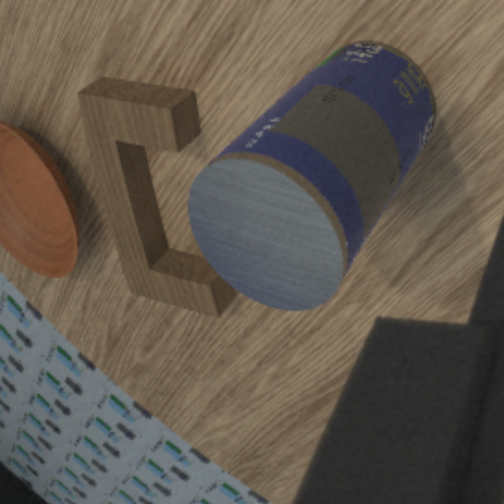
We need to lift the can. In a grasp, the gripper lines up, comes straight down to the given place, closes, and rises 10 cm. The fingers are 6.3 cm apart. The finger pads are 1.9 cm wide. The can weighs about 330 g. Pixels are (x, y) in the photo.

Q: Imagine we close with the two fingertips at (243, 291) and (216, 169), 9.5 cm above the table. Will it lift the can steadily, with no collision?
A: No
